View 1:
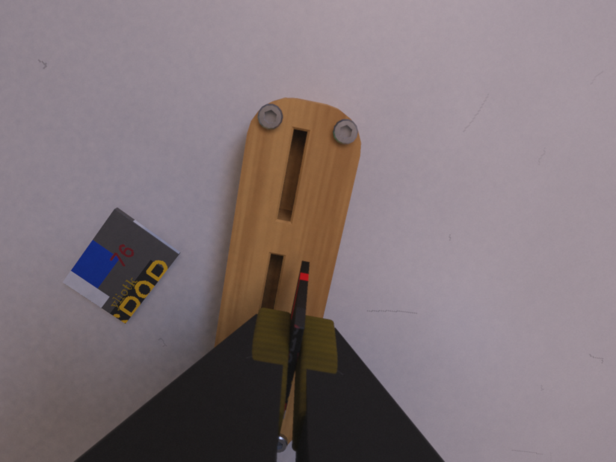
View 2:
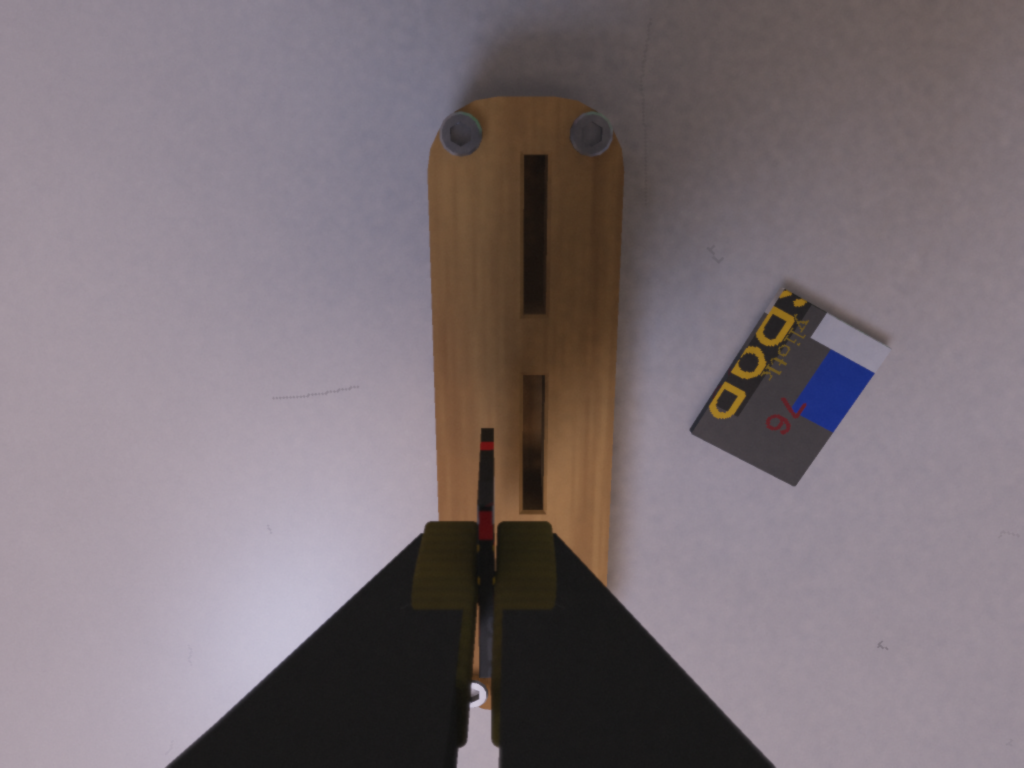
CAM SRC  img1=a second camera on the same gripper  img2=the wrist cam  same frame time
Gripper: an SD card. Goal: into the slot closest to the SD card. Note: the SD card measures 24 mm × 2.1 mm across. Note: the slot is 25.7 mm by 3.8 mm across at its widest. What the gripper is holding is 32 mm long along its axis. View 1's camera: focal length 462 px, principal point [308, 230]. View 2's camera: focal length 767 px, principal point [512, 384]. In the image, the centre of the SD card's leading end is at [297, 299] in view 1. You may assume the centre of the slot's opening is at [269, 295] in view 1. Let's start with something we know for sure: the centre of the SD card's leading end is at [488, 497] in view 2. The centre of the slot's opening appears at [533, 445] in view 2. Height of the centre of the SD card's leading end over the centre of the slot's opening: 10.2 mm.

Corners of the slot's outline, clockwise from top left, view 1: [270, 254], [283, 256], [268, 333], [256, 331]
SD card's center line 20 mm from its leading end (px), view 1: [292, 342]
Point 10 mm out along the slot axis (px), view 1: [266, 310]
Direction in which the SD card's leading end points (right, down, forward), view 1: [0.04, -0.36, 0.93]
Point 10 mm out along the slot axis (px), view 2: [535, 468]
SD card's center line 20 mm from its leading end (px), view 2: [487, 551]
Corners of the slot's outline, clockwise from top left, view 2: [523, 375], [545, 375], [543, 511], [522, 511]
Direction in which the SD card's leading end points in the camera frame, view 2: [-0.02, -0.24, 0.97]
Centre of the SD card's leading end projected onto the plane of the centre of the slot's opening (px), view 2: [489, 471]
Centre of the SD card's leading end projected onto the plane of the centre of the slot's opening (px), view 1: [298, 284]
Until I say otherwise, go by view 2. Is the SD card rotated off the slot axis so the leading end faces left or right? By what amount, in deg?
1° left
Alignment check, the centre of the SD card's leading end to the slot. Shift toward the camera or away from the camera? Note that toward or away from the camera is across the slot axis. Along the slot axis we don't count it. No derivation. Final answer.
Toward
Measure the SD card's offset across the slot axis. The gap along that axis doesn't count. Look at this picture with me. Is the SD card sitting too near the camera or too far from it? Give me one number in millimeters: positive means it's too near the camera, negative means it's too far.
-5.0 mm
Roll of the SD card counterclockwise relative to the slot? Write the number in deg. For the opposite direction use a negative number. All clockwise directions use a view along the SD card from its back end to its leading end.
0
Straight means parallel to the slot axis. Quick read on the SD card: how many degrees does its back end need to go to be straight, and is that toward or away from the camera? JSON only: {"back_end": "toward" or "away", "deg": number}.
{"back_end": "away", "deg": 4}
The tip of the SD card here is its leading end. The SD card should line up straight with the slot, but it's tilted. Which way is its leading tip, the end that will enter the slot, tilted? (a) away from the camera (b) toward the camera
a
